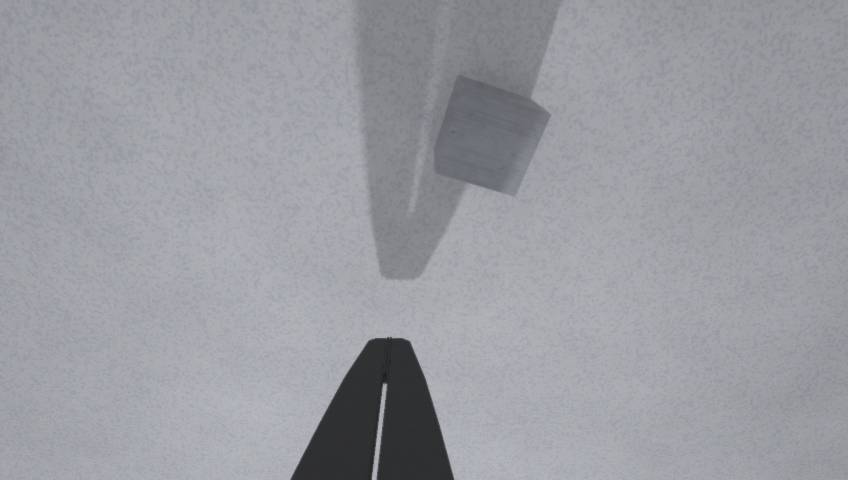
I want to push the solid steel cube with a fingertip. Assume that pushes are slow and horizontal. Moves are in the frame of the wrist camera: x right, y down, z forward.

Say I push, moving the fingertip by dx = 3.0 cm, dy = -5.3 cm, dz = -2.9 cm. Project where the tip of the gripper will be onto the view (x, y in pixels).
[503, 153]

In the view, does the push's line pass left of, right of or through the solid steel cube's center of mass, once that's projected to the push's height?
Right of it

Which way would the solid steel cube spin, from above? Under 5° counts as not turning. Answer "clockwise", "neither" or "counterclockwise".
counterclockwise
